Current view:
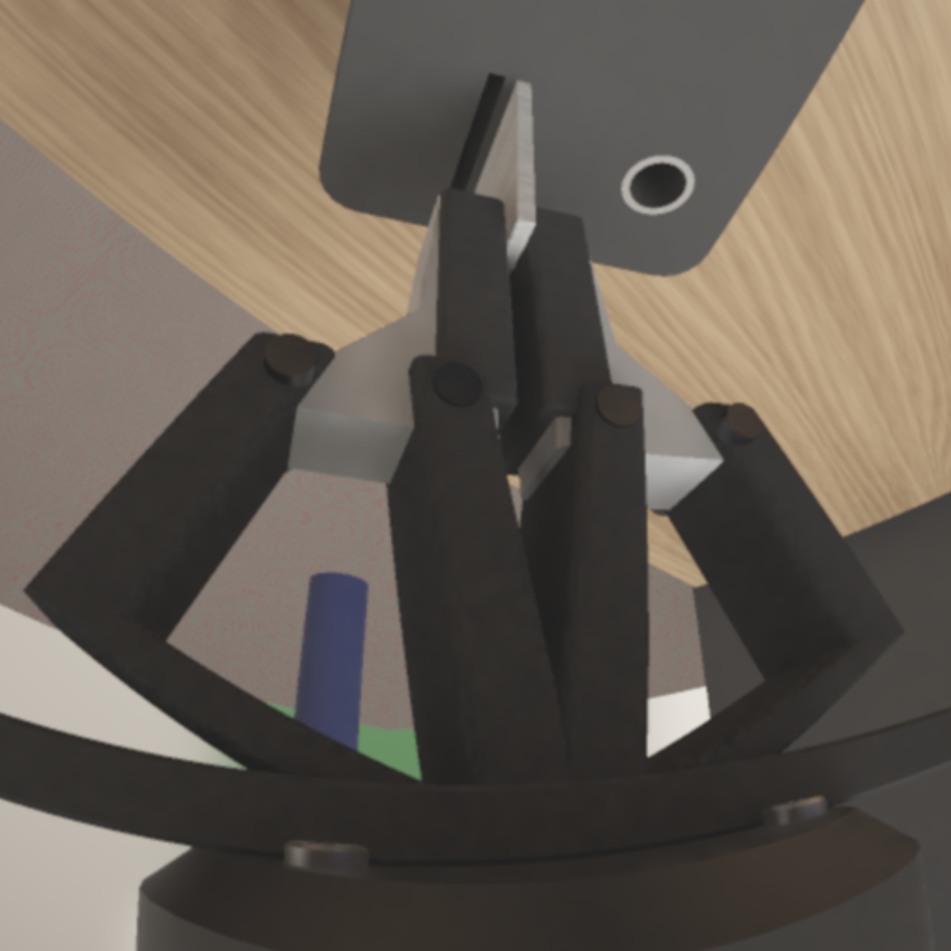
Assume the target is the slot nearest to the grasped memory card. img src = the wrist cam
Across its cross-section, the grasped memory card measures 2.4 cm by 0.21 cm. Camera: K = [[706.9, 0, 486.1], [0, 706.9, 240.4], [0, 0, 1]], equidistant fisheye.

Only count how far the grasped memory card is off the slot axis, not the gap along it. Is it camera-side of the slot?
No.

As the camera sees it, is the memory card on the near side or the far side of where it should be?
the far side

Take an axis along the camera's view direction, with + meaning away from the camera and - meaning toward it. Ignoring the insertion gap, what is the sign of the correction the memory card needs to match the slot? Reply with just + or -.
-

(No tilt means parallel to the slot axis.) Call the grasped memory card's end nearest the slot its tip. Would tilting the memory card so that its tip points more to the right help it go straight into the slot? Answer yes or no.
no

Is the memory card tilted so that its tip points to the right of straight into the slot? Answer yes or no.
yes

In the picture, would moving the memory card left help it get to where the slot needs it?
Yes

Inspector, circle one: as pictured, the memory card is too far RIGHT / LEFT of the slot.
Right

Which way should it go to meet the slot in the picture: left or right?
Left
